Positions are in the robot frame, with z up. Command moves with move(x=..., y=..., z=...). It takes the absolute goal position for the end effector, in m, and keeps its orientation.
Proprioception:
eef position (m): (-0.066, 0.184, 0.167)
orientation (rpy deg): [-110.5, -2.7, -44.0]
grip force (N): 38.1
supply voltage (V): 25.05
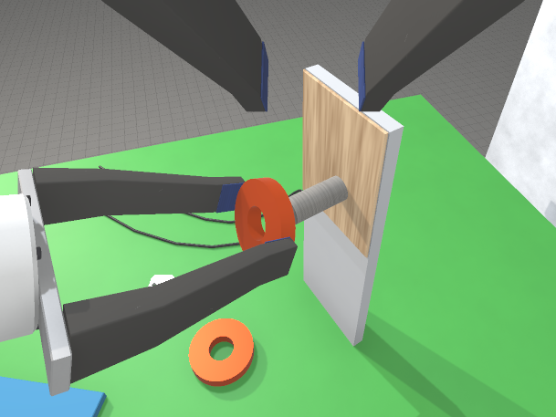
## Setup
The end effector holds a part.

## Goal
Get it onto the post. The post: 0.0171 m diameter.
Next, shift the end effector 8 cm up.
move(x=-0.066, y=0.184, z=0.247)
